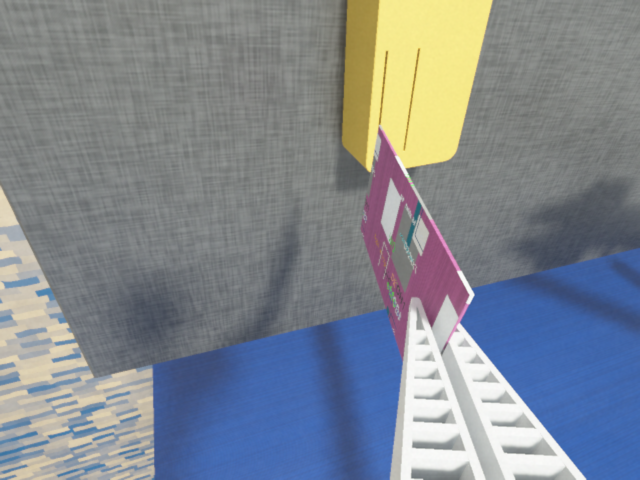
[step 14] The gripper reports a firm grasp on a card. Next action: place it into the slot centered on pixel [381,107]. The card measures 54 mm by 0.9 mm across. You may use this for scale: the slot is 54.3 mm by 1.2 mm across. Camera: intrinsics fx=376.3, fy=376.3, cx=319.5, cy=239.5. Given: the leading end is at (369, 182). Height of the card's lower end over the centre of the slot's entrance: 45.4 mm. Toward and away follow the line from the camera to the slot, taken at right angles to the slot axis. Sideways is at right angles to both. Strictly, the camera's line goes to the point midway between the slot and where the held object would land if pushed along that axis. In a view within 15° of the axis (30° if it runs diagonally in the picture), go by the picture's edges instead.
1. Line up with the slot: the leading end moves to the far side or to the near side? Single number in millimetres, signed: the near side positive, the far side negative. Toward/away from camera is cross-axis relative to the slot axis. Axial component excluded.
-11.0
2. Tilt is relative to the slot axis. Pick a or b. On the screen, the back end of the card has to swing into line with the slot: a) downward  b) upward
b
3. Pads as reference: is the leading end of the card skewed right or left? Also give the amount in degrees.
left, 10 deg
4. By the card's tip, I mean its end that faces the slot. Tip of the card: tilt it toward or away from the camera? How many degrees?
Toward, 6°
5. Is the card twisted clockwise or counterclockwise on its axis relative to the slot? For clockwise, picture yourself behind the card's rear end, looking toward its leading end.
clockwise
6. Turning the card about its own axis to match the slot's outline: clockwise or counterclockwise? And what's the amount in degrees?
counterclockwise, 2 deg
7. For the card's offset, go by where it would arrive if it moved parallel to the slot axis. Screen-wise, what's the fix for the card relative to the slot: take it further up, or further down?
Take it further up on the screen.
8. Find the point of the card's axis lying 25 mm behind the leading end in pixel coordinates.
(383, 218)
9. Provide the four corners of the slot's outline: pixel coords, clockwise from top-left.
(385, 53), (388, 53), (377, 153), (375, 154)
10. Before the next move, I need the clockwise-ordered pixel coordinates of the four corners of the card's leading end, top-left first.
(377, 128), (380, 128), (362, 226), (360, 226)
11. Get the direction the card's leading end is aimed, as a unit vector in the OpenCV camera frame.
[-0.13, -0.67, 0.73]
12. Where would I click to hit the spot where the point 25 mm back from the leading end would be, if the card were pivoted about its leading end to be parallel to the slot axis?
(397, 211)
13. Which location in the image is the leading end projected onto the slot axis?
(429, 140)
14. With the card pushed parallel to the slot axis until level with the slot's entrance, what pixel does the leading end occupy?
(331, 143)
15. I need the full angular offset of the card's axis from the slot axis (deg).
14 deg
